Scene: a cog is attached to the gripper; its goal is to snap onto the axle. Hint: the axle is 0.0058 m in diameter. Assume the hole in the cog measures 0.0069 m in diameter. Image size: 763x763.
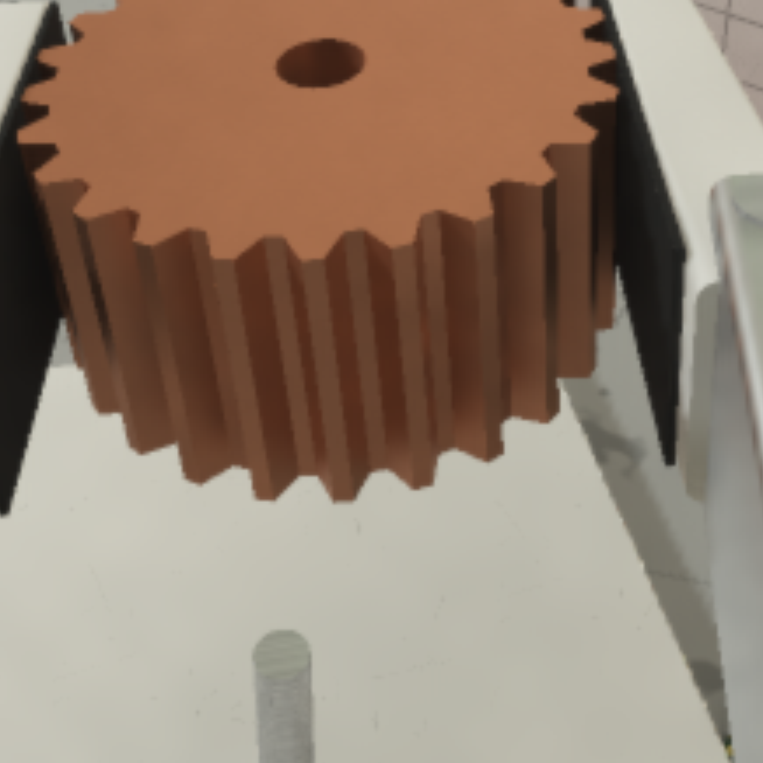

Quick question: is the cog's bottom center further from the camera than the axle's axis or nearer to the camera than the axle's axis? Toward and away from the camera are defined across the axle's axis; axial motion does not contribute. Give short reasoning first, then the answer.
Bottom at (346, 283), axle at (281, 654)
Gap along the axis ≈ 47.7 mm
Pushed straight on, it lands at (353, 671)
Its miss has a component of 22.8 px nearer to the camera
Scale that way ≈ 8.7 px/mm
Offset = 22.8 / 8.7 = 2.6 mm
Answer: nearer
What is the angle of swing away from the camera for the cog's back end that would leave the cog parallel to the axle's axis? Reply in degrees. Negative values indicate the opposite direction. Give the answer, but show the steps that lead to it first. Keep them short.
Bottom at (346, 283)
20 mm back along its center line: (323, 85)
If it were straight, that would be at (342, 75)
The difference has a component of 7.9 px nearer to the camera
At about 6.41 px/mm, that's 7.9 / 6.41 = 1.2 mm
Its back end leans asin(1.2 / 20) = 3° that way, so its bottom points further from the camera
Answer: 3
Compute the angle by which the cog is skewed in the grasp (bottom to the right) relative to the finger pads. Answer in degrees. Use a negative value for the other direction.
0
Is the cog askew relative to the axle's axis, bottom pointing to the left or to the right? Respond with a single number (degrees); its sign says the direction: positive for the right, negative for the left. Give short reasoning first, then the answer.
Bottom at (346, 283)
20 mm back along its center line: (323, 85)
If it were straight, that would be at (342, 75)
The difference has a component of 20.0 px to the left
At about 13.06 px/mm, that's 20.0 / 13.06 = 1.5 mm
Its back end leans asin(1.5 / 20) = 4° that way, so its bottom points to the right
Answer: 4
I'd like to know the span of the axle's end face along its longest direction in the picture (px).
59 px
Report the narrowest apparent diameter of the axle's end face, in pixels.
49 px
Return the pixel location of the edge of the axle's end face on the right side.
(310, 651)
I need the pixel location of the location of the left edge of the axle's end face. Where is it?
(252, 656)
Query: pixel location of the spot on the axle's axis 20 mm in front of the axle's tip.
(274, 508)
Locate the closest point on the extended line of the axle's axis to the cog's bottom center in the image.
(261, 269)
